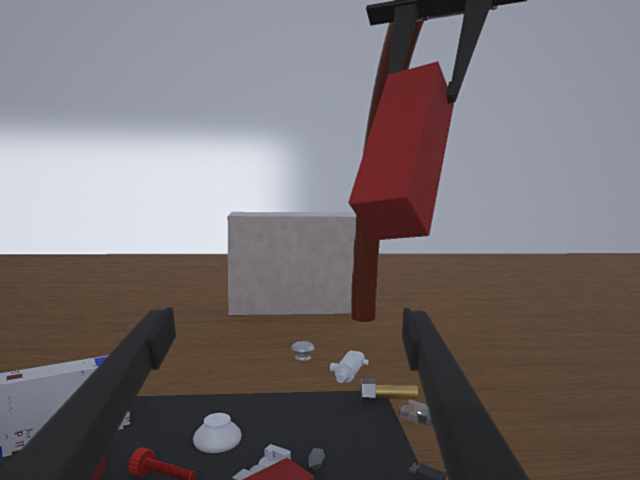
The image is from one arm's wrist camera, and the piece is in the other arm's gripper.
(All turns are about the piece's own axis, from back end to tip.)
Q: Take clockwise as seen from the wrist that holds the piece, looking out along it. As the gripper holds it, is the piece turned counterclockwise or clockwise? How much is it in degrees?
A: 10 deg clockwise
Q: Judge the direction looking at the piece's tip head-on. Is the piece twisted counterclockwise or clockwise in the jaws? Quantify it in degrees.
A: 10 deg counterclockwise
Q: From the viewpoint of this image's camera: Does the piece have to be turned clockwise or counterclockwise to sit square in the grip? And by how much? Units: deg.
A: 10 deg clockwise
